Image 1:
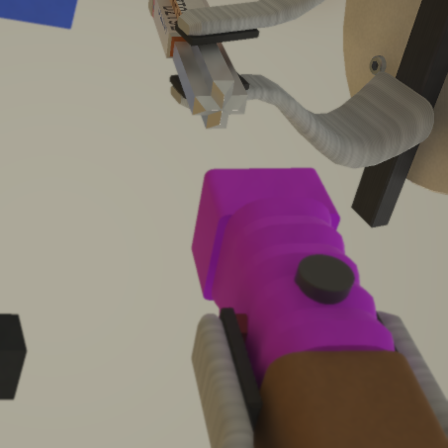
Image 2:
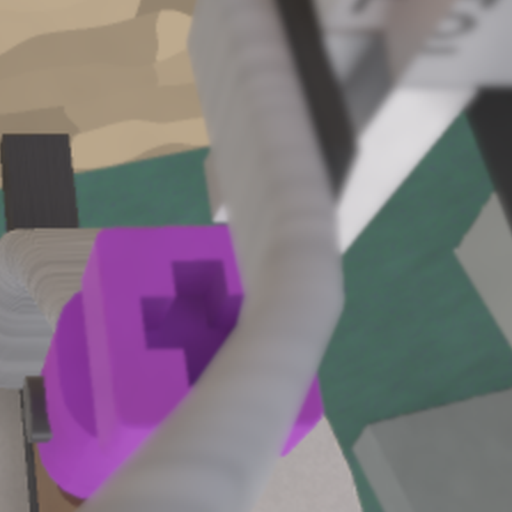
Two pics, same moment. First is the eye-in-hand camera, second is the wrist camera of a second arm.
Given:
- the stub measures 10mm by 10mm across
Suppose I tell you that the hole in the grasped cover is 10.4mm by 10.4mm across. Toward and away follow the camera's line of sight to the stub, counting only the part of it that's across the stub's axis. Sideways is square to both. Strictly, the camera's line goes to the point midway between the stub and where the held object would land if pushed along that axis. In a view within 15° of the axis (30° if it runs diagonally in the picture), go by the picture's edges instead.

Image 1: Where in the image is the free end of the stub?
(222,110)
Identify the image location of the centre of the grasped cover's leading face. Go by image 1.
(250,211)
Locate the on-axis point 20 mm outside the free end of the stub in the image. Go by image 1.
(246,168)
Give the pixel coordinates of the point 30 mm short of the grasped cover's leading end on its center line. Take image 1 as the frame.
(306,364)
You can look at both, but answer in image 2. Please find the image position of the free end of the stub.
(277,203)
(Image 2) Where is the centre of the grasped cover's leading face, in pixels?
(206,321)
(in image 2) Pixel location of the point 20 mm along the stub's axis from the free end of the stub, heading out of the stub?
(212,300)
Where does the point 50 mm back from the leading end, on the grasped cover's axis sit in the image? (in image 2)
(123,462)
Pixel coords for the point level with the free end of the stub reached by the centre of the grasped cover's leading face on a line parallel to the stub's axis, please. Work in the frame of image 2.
(300,184)
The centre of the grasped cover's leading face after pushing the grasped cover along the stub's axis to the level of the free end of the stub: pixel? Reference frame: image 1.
(213,118)
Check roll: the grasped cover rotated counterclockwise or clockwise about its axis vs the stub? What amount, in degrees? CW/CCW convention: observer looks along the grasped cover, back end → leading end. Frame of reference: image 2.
Clockwise, 1 degree
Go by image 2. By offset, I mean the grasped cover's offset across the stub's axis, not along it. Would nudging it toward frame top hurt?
Yes
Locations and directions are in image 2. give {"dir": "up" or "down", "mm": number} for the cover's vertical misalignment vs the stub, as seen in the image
{"dir": "up", "mm": 1.3}
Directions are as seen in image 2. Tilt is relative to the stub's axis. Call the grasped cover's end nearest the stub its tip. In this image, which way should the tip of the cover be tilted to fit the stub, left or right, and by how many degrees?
Right, 2 degrees
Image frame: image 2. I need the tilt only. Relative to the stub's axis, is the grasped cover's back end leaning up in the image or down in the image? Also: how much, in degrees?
0 degrees
